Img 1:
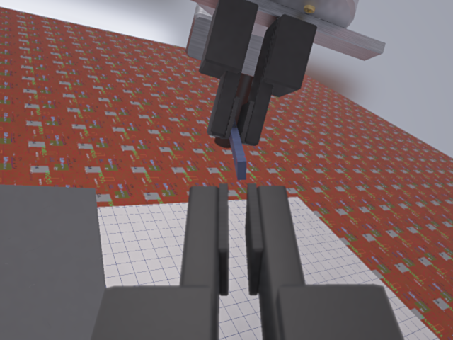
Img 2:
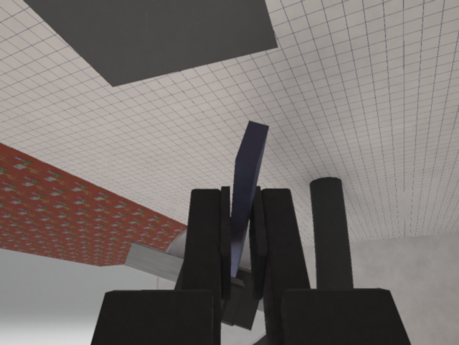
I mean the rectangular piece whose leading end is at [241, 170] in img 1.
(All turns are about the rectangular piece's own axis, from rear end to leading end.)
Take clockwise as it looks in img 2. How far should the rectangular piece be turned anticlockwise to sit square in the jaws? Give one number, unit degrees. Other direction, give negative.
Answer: 18
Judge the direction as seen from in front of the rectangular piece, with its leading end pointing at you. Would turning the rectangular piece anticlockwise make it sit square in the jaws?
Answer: no
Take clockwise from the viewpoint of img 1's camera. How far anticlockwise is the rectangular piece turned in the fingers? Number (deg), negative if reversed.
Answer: 18
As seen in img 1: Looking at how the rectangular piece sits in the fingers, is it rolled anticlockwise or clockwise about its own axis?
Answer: anticlockwise
